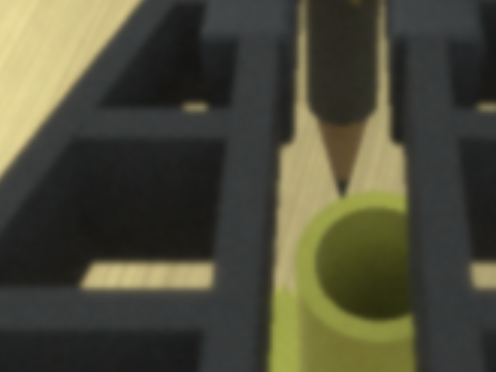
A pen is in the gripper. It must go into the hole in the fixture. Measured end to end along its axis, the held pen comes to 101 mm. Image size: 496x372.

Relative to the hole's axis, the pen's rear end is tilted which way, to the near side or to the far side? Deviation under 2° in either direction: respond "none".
far side

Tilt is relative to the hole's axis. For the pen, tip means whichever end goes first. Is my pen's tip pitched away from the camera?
No.

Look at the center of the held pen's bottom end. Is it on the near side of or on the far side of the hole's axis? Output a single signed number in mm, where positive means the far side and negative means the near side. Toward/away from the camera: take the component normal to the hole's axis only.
+7.3

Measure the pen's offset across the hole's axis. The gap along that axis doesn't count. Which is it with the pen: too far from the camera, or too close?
Too far from the camera, 7.3 mm.

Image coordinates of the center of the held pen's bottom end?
(342, 196)

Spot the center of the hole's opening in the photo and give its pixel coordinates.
(378, 262)

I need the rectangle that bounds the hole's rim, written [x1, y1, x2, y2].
[314, 207, 442, 321]

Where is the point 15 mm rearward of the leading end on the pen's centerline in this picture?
(342, 105)

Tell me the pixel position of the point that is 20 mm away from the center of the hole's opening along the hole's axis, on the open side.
(382, 160)

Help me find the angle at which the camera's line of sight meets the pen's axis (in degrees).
43

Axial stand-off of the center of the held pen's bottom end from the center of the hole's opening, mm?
2.8 mm

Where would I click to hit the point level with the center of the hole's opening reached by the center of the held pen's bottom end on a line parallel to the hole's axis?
(342, 209)

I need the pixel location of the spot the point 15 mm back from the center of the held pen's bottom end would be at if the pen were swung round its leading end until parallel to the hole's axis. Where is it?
(343, 119)
